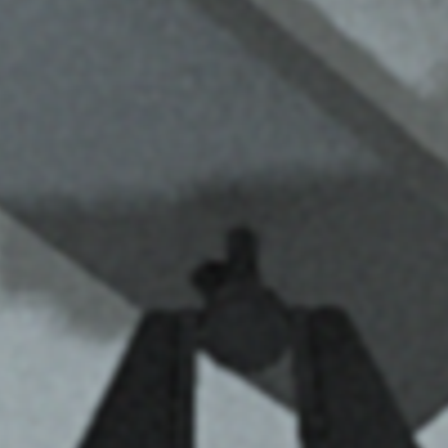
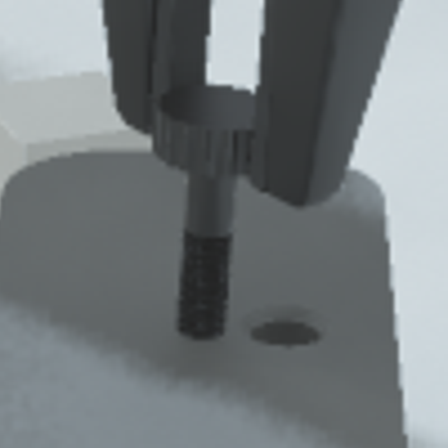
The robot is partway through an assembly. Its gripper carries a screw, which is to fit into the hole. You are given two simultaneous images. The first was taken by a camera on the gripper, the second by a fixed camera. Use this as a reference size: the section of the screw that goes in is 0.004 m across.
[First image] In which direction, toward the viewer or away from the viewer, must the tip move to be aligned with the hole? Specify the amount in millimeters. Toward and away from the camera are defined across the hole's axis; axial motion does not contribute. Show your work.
The first image: tip at (242, 239), hole at (214, 283)
The second image: tip at (200, 330), hole at (285, 326)
Let g be the gap along the axis, d the offset away from the first image's camera, and s the offset to the right in the first image
s ≈ 3.6 mm
In the first image it looks -4.9 mm out along the axis: 0.54 g + 0.84 d - 0.02 s = -4.9
In the second image it looks -0.5 mm out along the axis: 0.9 g + 0.31 d + 0.29 s = -0.5
Solving: g = 0.3 mm, d = -6.0 mm
Final answer: 6.0 mm away
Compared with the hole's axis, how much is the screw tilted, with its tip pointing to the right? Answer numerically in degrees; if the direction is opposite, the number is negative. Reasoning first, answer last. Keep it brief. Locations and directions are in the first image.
Tip at (242, 239)
10 mm back along its center line: (243, 289)
If it were straight, that would be at (247, 286)
The difference has a component of 4.2 px to the left
At about 9.32 px/mm, that's 4.2 / 9.32 = 0.5 mm
Its rear end leans asin(0.5 / 10) = 3° that way, so its tip points to the right
Final answer: +3
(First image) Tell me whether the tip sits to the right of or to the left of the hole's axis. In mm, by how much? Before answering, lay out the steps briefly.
Tip at (242, 239), hole at (214, 283)
Gap along the axis ≈ 0.3 mm
Pushed straight in, it lands at (242, 238)
Its miss has a component of 31.5 px to the right
Scale that way ≈ 8.65 px/mm
Offset = 31.5 / 8.65 = 3.6 mm
Final answer: 3.6 mm right
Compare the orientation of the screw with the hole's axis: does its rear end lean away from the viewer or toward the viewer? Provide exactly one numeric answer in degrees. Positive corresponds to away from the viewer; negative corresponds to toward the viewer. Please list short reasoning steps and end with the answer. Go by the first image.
Tip at (242, 239)
10 mm back along its center line: (243, 289)
If it were straight, that would be at (247, 286)
The difference has a component of 3.1 px away from the viewer
At about 7.72 px/mm, that's 3.1 / 7.72 = 0.4 mm
Its rear end leans asin(0.4 / 10) = 2° that way, so its tip points toward the viewer
Final answer: +2
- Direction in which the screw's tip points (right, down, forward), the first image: [0.00, -0.34, 0.94]
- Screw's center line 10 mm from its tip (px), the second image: (209, 213)
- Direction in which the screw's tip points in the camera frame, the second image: [-0.06, 0.93, 0.36]
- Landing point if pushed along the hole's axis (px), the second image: (200, 333)
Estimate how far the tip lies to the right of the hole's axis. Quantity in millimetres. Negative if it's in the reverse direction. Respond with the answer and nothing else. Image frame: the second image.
-6.7
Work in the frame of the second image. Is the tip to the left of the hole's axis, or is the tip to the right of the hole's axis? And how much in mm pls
6.7 mm left
